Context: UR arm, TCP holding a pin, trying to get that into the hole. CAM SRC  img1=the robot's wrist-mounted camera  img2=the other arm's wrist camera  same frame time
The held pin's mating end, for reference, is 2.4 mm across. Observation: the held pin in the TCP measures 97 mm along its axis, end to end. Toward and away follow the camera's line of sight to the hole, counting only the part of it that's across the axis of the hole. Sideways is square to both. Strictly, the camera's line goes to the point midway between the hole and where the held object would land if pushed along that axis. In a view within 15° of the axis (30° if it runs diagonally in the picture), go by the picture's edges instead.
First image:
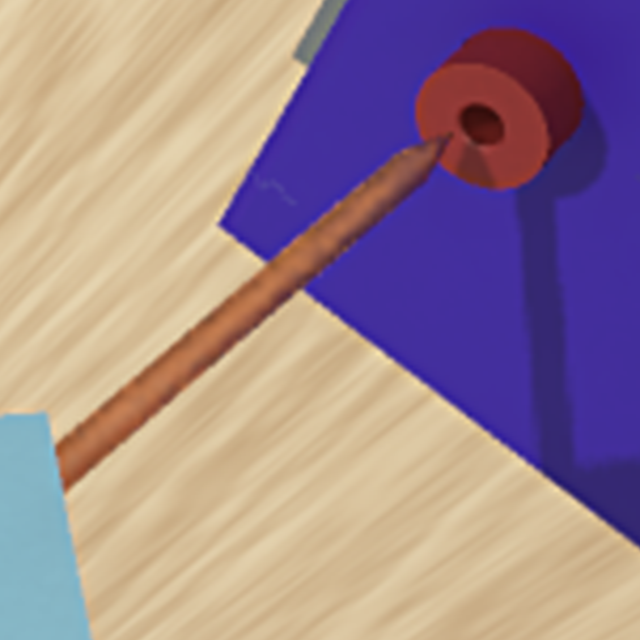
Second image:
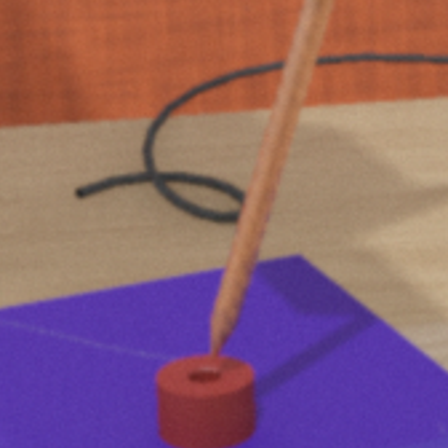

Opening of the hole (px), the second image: [204, 374]
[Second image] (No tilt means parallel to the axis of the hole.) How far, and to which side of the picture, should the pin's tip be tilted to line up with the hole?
18° to the right
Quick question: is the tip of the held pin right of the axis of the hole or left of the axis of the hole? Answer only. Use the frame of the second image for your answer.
Right
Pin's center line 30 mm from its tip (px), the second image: [310, 27]
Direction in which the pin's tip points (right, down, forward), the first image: [0.75, -0.55, 0.36]
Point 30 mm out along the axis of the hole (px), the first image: [226, 386]
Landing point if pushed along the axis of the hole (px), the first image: [463, 121]
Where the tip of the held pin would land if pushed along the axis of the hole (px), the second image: [213, 378]
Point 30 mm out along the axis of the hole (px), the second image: [189, 32]
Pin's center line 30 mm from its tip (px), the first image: [99, 434]
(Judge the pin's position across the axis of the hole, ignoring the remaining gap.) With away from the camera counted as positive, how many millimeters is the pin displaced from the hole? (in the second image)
-1 mm
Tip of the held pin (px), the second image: [213, 359]
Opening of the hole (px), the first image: [480, 126]
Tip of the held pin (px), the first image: [450, 134]
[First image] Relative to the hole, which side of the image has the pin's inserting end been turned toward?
Right
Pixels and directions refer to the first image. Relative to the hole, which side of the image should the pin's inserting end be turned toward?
Left
